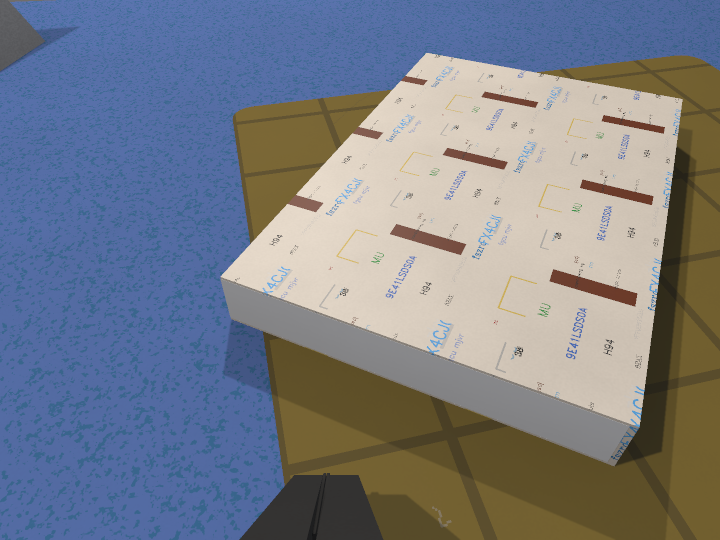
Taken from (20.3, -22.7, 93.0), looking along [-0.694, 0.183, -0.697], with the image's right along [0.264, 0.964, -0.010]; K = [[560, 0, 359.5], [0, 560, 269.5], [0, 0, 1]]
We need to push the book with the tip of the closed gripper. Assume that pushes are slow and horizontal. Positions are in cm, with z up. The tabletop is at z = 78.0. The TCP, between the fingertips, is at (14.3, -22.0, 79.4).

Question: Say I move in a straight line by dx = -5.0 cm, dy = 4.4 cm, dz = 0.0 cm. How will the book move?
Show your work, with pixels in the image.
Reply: The push goes from (326, 496) to (424, 313).
In the image, it goes mostly up.
The center of mass is at (490, 192). Projected to the push's height, it's at (491, 185).
The push's line passes through the center of mass.
Pushing up, through the center of mass, slides it with almost no turn.
Answer: It slides along with almost no turn.

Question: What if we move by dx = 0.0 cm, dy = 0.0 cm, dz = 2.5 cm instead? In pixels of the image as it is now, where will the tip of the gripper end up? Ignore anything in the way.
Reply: (320, 444)

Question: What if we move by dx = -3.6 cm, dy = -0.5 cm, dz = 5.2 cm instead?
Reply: (256, 247)

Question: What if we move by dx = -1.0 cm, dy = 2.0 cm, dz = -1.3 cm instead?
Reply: (391, 463)

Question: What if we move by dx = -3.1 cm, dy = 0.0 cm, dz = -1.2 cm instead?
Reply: (305, 414)

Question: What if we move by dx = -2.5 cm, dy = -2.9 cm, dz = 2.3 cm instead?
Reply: (179, 387)

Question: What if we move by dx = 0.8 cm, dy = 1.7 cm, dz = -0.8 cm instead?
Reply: (403, 523)
